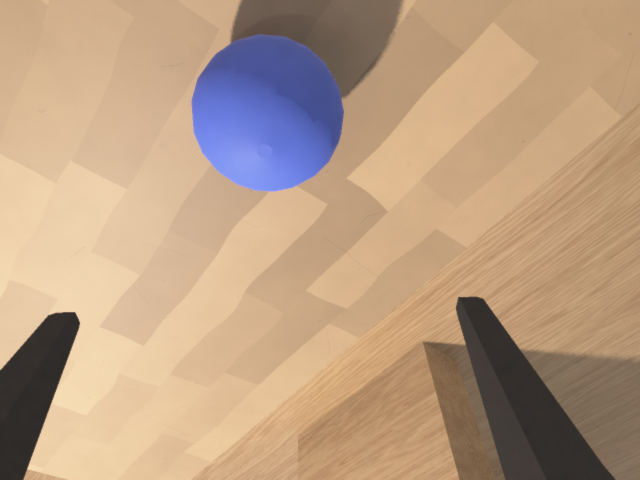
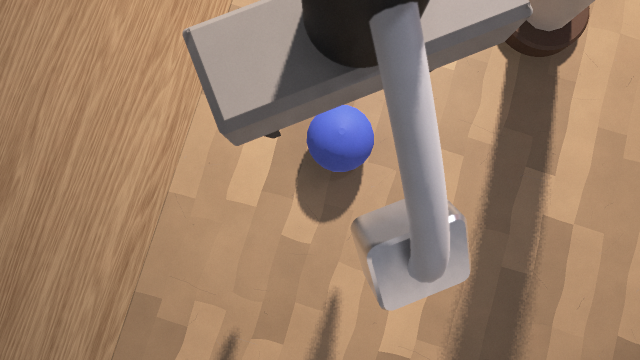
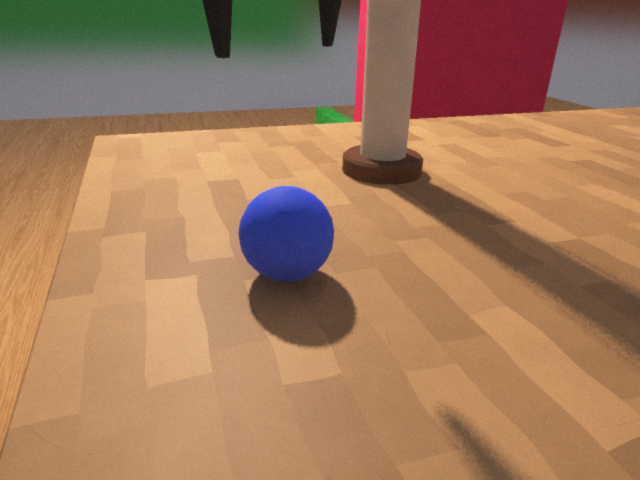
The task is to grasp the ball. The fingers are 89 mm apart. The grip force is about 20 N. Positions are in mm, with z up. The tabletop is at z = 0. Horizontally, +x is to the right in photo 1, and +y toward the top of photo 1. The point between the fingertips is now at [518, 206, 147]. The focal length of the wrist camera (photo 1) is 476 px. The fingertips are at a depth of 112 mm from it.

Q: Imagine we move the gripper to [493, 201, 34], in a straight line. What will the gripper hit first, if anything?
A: The ball

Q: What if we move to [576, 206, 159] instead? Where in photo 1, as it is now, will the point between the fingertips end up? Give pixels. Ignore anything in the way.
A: [529, 340]

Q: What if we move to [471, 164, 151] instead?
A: [107, 430]
